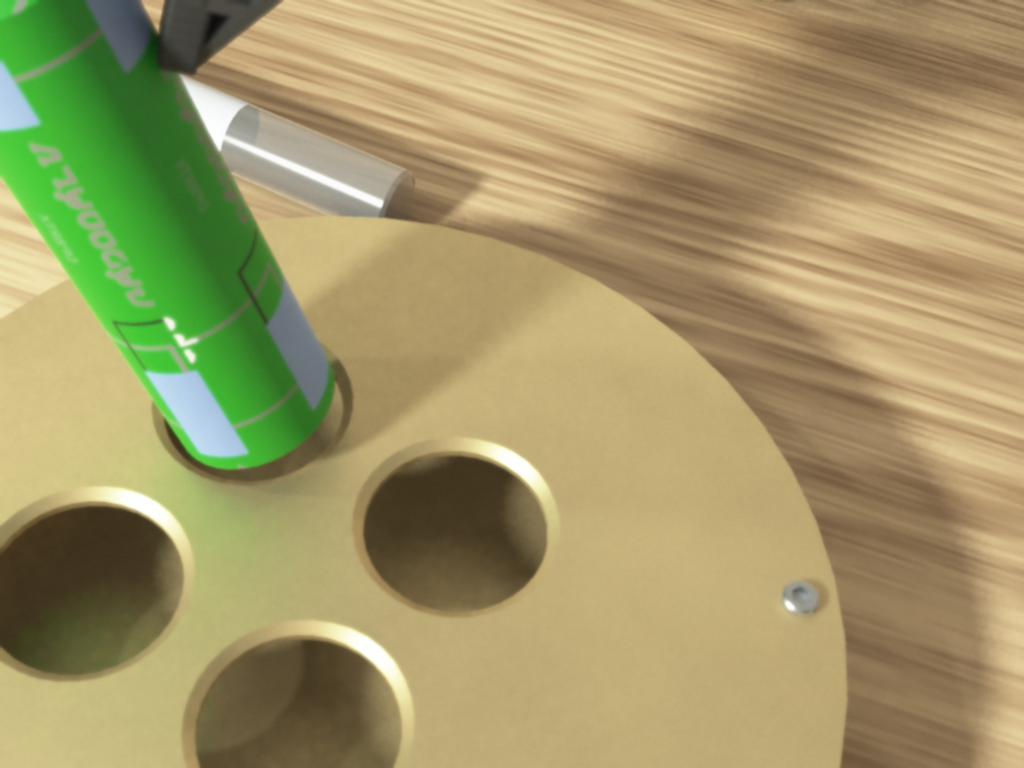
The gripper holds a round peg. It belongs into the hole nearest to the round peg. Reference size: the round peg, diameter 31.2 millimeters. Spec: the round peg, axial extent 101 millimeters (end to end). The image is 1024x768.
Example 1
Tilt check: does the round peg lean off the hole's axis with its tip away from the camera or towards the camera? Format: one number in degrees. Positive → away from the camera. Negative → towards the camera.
-8
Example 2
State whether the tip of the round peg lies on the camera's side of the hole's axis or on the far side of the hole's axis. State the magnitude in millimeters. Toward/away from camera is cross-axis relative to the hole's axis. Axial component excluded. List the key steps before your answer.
Tip at (260, 408), hole at (253, 401)
Gap along the axis ≈ 4.6 mm
Pushed straight in, it lands at (262, 422)
Its miss has a component of 21.9 px towards the camera
Scale that way ≈ 4.22 px/mm
Offset = 21.9 / 4.22 = 5.2 mm
Answer: 5.2 mm to the camera's side
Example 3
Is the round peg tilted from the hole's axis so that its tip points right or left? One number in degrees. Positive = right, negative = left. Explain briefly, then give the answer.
Tip at (260, 408)
50 mm back along its center line: (147, 219)
If it were straight, that would be at (241, 231)
The difference has a component of 93.1 px left
At about 6.27 px/mm, that's 93.1 / 6.27 = 14.8 mm
Its upper end leans asin(14.8 / 50) = 17° that way, so its tip points right
Answer: 17
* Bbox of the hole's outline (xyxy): [162, 331, 342, 476]
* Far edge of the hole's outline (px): (245, 332)
